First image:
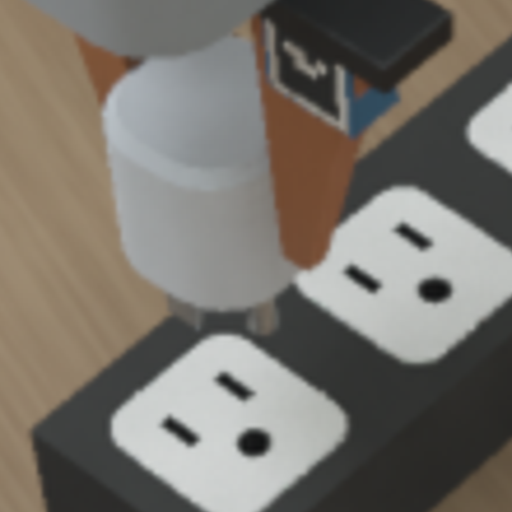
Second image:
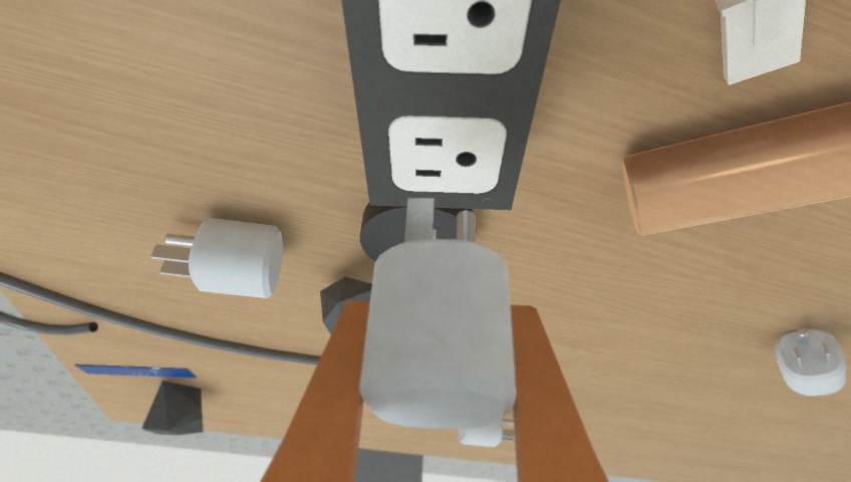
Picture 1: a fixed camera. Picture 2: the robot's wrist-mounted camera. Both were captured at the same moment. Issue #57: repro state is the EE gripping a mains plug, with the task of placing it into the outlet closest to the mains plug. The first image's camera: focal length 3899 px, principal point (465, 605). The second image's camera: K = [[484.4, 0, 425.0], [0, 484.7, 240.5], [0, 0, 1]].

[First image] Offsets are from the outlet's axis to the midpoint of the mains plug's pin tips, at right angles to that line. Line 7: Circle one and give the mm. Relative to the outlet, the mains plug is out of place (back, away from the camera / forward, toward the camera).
Back, away from the camera, 4 mm

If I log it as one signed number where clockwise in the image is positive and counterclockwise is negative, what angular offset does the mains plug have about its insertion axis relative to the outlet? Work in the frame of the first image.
-3.7°

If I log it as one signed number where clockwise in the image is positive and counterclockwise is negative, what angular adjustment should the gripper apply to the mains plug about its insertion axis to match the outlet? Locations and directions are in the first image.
3.7°

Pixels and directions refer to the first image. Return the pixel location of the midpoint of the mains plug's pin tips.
(235, 308)

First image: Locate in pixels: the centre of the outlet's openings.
(229, 424)

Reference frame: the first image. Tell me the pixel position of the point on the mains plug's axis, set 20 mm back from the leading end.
(225, 226)

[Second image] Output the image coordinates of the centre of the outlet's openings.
(446, 158)

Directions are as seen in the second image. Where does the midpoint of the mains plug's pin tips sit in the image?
(442, 215)

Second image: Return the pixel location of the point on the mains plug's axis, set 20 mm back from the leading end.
(441, 283)

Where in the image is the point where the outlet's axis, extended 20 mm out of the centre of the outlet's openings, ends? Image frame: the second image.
(444, 212)

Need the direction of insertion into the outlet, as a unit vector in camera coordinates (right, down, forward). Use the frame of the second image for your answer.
[0.04, -0.81, 0.58]

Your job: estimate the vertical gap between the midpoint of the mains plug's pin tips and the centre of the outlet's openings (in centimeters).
2.5

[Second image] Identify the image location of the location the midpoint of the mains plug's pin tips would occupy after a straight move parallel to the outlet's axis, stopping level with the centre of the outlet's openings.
(444, 146)

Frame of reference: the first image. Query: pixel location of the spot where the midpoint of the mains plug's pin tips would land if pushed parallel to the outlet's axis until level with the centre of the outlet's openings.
(246, 405)
